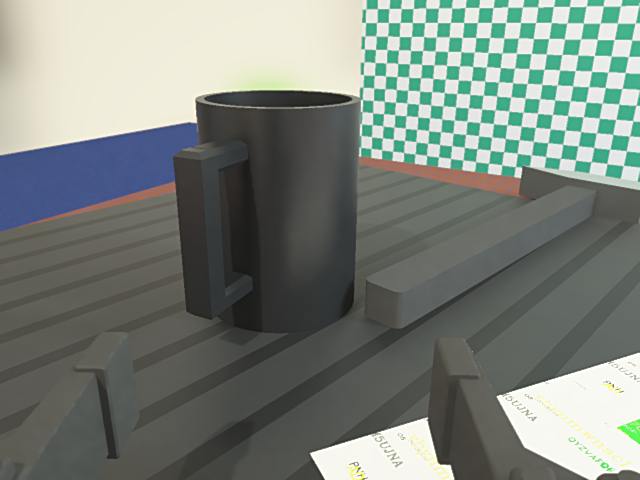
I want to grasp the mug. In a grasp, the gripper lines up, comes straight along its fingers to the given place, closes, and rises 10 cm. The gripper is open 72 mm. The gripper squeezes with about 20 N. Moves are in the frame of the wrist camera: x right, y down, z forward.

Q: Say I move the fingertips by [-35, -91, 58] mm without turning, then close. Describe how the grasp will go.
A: The fingers miss it, and close on air.

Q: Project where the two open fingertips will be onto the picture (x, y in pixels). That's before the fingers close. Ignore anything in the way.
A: [91, 75] and [296, 77]
